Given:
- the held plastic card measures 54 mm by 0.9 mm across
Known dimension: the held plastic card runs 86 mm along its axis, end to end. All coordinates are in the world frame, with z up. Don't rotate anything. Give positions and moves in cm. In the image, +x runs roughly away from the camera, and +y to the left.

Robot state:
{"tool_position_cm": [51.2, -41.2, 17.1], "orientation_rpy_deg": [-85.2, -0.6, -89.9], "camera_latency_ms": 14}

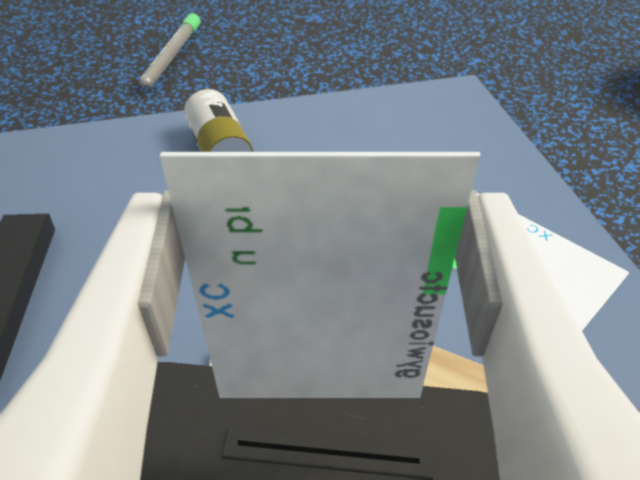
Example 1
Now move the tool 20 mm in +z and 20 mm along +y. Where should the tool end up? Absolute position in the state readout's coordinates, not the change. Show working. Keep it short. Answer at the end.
Now at [51.2, -41.2, 17.1]
Move by [0.0, 2.0, 2.0]
x: 51.2 + 0.0 = 51.2
y: -41.2 + 2.0 = -39.2
z: 17.1 + 2.0 = 19.1
=> [51.2, -39.2, 19.1]
